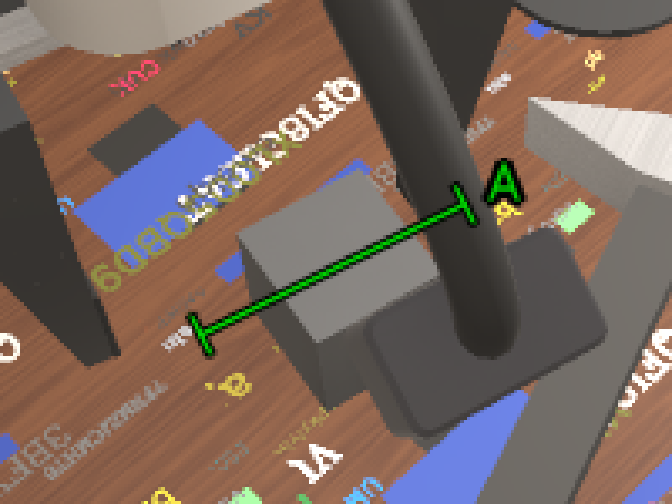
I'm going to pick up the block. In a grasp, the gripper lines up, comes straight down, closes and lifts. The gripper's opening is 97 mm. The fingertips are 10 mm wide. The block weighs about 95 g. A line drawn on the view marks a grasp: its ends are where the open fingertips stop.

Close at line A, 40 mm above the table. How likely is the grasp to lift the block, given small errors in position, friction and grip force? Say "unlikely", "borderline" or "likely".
likely
